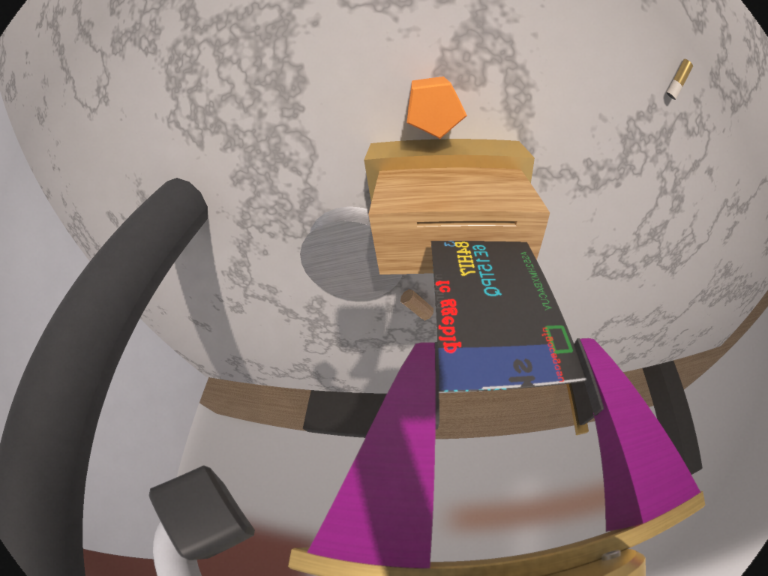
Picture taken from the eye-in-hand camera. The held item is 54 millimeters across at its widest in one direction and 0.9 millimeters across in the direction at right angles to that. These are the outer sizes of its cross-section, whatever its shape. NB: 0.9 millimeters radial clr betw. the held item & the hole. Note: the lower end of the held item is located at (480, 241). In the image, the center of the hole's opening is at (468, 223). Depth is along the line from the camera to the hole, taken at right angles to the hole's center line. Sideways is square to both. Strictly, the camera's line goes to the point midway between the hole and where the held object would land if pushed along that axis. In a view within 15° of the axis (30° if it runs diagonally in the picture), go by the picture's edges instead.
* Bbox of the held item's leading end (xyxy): [433, 240, 524, 242]
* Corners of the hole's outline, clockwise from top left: (416, 222), (516, 221), (516, 225), (417, 226)
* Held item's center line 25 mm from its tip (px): (490, 270)
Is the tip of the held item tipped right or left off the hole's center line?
Left
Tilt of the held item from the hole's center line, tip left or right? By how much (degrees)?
2 degrees left
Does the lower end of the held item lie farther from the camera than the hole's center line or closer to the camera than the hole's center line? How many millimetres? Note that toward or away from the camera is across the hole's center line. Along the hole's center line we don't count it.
8 mm farther
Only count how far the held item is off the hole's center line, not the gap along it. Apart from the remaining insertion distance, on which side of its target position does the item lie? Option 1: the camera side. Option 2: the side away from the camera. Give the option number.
2
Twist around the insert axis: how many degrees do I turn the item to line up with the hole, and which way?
2°, counterclockwise
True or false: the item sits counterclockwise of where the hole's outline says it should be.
False.
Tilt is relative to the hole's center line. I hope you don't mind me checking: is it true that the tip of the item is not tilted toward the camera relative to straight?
Yes
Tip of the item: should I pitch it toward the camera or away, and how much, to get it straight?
Toward, 5°
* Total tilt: 5 degrees
